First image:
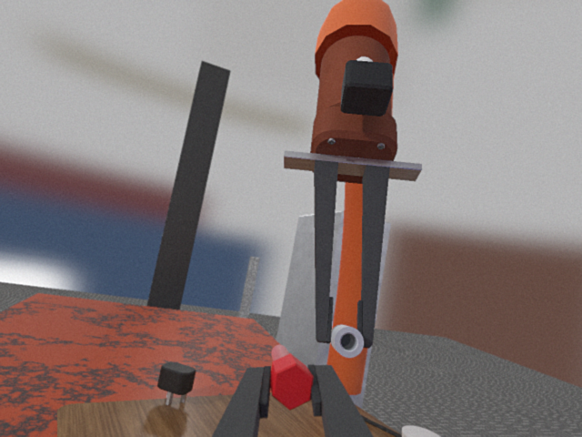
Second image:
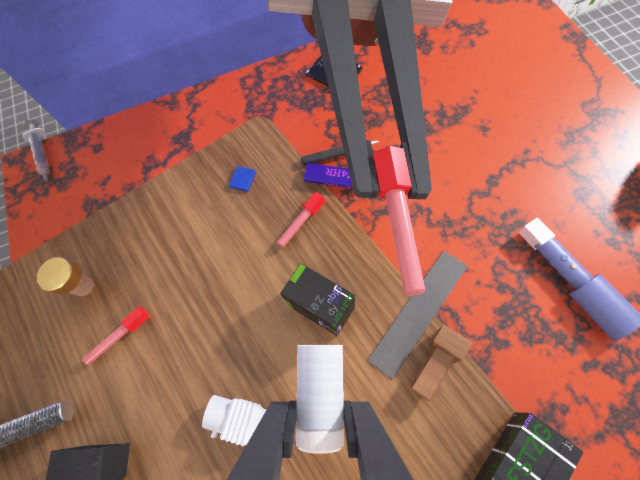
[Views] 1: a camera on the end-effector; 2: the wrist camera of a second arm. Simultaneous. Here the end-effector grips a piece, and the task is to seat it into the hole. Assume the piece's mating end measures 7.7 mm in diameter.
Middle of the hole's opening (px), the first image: (349, 342)
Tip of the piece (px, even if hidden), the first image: (279, 352)
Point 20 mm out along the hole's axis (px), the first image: (355, 345)
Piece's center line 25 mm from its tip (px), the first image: (284, 364)
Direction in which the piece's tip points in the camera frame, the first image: [-0.11, 0.18, 0.98]
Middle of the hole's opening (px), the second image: (320, 345)
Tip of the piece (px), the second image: (415, 294)
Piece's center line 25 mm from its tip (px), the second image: (402, 230)
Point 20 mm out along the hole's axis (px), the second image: (320, 286)
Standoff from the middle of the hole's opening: 18.1 mm
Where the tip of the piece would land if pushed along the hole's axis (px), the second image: (418, 344)
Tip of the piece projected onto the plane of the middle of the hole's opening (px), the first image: (280, 349)
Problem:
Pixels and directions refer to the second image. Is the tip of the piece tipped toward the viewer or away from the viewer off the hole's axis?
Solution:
Toward
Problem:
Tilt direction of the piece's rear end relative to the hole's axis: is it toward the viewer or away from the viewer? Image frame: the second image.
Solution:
Away
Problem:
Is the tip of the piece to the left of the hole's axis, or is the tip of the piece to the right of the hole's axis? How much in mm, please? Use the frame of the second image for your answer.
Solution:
33.7 mm right
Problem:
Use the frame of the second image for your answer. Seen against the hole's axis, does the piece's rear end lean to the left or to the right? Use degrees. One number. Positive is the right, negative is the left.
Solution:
-8
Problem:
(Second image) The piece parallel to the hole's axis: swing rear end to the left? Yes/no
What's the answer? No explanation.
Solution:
No
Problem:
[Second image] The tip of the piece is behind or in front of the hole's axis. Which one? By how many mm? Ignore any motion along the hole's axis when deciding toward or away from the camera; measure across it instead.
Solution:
11.6 mm behind
